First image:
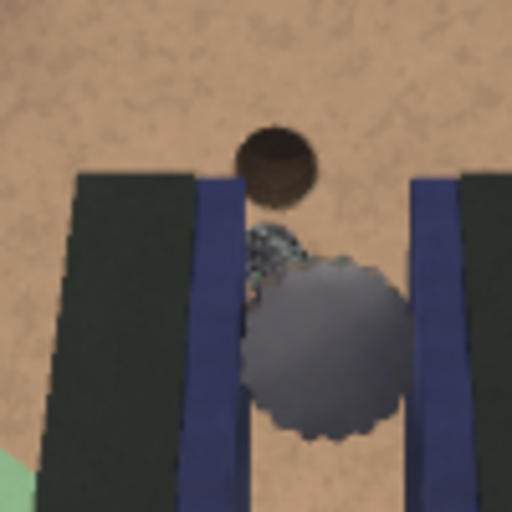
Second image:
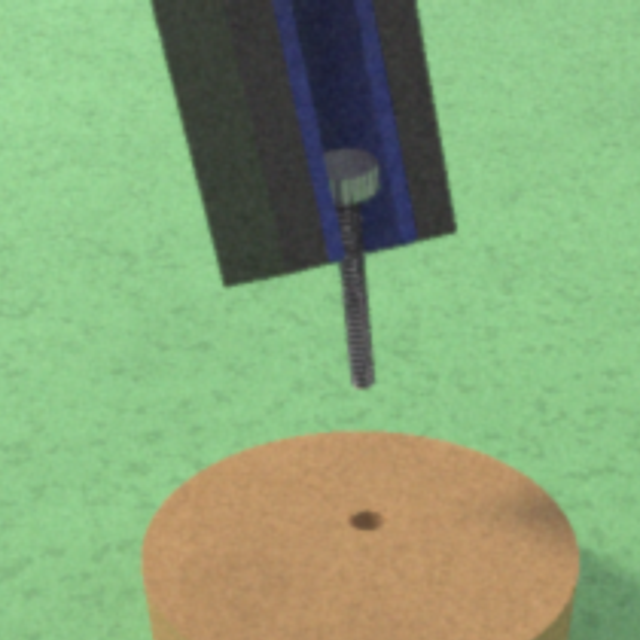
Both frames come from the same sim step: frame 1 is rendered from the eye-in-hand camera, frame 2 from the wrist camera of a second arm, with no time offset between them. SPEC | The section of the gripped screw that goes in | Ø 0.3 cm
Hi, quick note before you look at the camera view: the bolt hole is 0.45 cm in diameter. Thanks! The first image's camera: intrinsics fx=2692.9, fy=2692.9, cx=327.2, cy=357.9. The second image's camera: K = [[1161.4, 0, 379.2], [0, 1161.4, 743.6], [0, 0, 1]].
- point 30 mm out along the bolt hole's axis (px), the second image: [368, 286]
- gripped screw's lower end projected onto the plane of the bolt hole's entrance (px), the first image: [274, 185]
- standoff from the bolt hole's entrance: 18 mm
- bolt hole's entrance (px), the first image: [274, 168]
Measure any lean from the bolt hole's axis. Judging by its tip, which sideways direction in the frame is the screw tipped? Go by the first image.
Left
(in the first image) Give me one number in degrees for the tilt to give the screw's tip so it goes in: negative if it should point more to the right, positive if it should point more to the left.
-7°
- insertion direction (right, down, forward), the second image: [-0.01, 0.71, 0.70]
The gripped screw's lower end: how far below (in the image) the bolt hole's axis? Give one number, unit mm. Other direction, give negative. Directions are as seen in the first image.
+1
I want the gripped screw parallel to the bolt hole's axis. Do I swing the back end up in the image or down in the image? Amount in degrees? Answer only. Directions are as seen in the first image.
down, 2 deg
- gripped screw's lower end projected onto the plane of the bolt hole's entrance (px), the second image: [363, 516]
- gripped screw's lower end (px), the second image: [363, 383]
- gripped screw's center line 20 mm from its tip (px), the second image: [347, 213]
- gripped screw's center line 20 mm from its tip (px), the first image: [315, 329]
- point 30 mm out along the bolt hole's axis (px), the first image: [261, 281]
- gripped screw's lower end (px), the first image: [267, 250]
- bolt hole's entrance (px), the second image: [367, 519]
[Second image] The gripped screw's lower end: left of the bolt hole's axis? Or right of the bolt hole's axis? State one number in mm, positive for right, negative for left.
-1
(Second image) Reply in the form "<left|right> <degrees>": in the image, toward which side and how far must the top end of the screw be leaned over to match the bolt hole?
right 5
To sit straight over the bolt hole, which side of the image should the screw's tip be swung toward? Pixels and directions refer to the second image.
Left
